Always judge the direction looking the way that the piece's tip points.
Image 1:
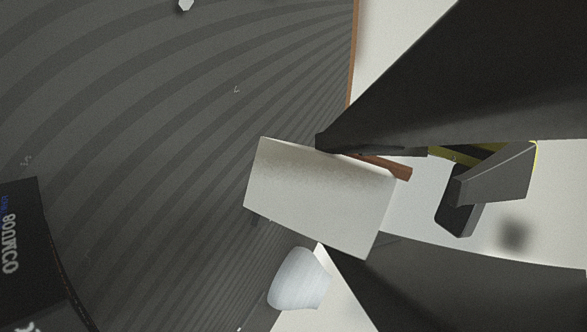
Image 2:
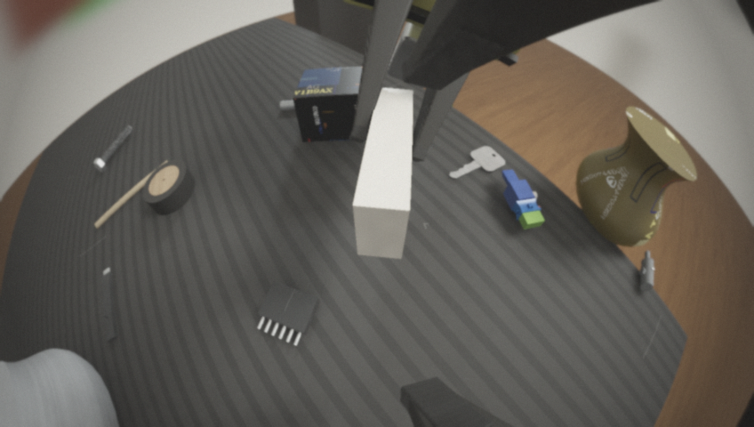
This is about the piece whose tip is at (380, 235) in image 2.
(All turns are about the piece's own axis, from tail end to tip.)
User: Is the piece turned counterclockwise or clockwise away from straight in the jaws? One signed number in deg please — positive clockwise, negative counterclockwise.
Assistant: 18
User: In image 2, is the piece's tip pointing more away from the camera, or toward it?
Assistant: toward
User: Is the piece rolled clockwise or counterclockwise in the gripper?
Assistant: clockwise
